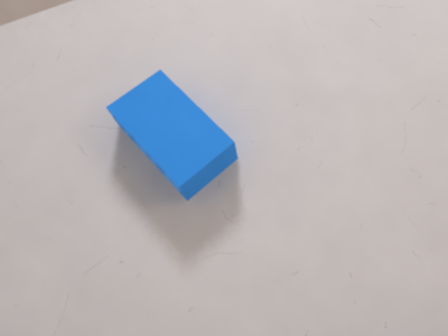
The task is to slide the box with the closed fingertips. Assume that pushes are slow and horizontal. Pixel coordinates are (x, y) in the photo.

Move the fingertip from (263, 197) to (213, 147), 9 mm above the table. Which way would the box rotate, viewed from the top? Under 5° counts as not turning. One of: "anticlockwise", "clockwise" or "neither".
anticlockwise
